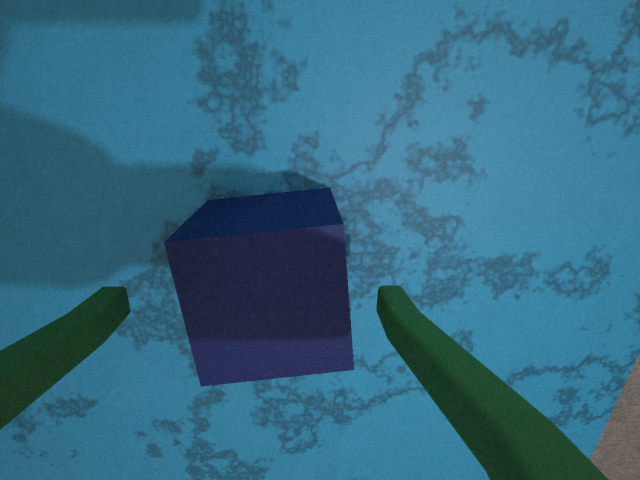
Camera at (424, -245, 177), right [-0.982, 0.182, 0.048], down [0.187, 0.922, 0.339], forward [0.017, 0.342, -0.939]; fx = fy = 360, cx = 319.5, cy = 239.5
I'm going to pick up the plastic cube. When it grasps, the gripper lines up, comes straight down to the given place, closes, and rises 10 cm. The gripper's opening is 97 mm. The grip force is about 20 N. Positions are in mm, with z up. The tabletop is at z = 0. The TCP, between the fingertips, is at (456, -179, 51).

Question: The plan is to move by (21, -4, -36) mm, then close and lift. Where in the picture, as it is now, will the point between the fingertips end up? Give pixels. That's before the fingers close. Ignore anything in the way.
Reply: (219, 264)

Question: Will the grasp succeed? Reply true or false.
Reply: false
